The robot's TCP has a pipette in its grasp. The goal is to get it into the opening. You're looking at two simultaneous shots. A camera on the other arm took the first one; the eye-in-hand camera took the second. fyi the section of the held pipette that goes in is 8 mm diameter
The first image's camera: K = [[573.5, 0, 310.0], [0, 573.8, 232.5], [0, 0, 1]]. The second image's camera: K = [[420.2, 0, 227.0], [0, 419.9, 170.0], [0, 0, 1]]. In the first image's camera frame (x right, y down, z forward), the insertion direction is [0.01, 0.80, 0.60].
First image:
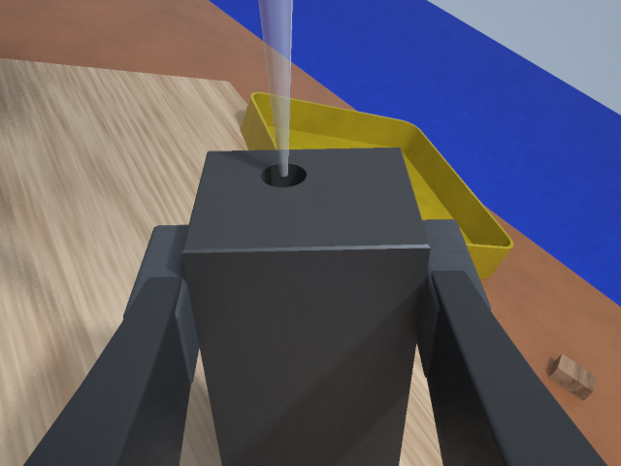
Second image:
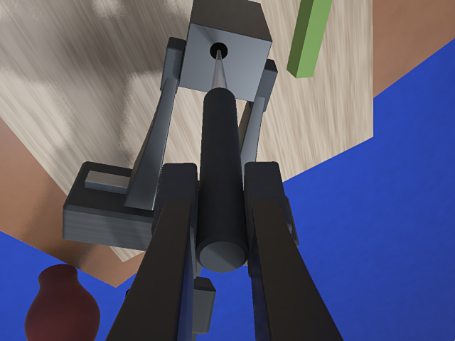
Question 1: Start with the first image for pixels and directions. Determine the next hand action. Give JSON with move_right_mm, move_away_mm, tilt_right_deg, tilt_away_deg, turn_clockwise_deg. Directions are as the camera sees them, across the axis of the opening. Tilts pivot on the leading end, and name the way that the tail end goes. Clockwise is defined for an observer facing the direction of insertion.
{"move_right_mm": 0.0, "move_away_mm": 0.0, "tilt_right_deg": 0, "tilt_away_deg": 0, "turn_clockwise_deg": 0}

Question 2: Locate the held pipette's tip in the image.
(283, 174)

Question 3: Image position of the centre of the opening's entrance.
(283, 175)

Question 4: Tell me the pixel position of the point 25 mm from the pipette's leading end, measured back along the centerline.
(277, 46)

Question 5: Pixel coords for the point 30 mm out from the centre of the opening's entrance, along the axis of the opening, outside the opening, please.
(276, 17)

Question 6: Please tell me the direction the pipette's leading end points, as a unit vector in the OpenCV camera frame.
[0.01, 0.80, 0.60]

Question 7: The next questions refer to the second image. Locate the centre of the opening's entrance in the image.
(218, 51)

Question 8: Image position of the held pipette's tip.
(218, 51)

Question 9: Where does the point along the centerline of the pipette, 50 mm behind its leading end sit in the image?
(219, 96)

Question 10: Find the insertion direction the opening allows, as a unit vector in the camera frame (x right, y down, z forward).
[-0.02, -0.59, 0.81]

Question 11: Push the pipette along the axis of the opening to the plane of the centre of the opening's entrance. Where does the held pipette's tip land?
(218, 51)

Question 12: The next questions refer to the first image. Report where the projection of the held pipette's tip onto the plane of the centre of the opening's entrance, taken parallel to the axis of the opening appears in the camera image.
(283, 175)
